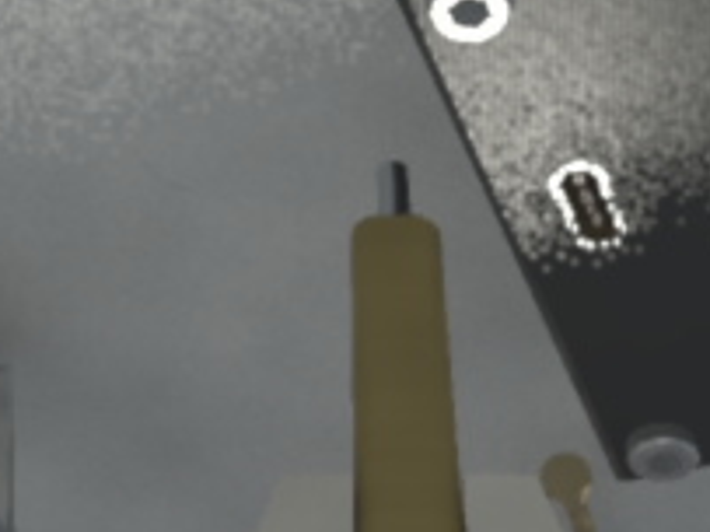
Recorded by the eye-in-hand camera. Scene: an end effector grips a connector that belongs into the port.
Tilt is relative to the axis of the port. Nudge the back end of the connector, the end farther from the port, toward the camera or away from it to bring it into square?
Away from it
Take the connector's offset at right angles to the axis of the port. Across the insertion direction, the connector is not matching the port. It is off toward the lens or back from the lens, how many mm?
Toward the lens, 5.8 mm.
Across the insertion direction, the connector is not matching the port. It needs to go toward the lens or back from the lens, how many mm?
Back from the lens, 5.8 mm.
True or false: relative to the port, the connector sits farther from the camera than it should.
False
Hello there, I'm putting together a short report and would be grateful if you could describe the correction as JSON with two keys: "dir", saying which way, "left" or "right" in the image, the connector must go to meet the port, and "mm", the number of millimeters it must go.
{"dir": "right", "mm": 15.6}
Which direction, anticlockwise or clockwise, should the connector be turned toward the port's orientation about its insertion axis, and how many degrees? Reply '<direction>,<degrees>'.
anticlockwise,17.8
